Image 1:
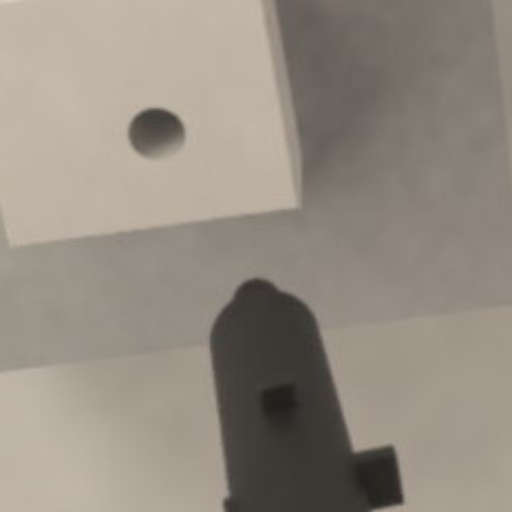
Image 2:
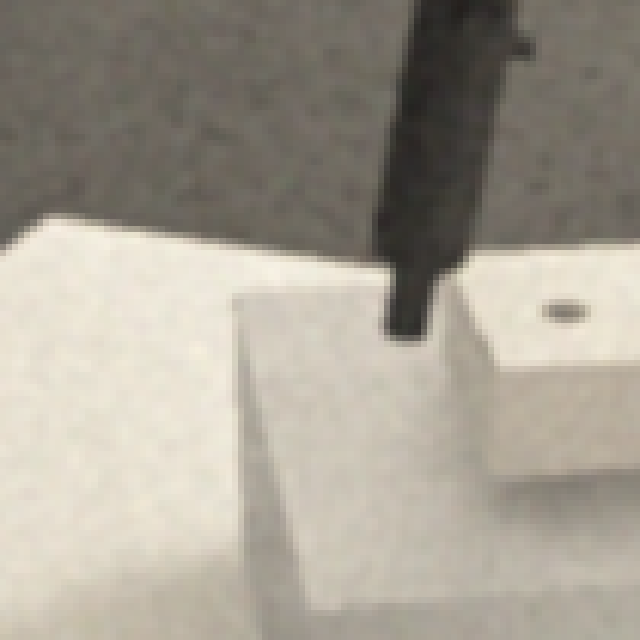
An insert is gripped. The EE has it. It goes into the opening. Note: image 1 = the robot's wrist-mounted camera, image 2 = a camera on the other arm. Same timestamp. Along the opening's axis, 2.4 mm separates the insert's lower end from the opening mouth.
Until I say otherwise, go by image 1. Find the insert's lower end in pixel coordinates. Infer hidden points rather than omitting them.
(256,300)
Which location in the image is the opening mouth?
(156,134)
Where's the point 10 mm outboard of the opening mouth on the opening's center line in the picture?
(148,172)
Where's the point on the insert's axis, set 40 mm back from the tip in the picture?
(290,464)
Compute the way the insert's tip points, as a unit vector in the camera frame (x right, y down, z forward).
[-0.10, -0.23, 0.97]
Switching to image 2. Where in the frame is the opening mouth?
(566,311)
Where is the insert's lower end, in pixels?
(404,332)
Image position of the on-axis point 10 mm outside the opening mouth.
(569,240)
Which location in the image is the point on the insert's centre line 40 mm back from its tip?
(460,37)
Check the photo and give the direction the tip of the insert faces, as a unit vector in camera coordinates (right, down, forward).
[-0.23, 0.84, 0.48]
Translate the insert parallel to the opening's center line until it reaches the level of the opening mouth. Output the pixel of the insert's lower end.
(404,350)
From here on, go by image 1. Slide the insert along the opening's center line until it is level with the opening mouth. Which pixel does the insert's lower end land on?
(257,290)
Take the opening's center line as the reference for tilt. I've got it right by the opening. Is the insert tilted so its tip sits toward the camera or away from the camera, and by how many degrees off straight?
Tip away from the camera, 9°
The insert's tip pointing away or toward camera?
away
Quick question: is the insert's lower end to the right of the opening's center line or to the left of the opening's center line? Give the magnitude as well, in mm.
right, 14.5 mm
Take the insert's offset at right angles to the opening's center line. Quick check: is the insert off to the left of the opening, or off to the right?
It's off to the right.
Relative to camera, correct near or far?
Near
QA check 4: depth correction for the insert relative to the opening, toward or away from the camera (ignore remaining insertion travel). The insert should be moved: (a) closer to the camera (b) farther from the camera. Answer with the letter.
a
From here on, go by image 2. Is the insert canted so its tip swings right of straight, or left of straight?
Left
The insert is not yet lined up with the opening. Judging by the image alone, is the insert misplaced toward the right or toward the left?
Toward the left
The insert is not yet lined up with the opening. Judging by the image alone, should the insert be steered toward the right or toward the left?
Toward the right
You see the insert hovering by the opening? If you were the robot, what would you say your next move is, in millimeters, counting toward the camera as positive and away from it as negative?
-12.7 mm
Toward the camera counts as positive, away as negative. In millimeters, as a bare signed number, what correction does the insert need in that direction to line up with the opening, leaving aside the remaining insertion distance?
-12.7
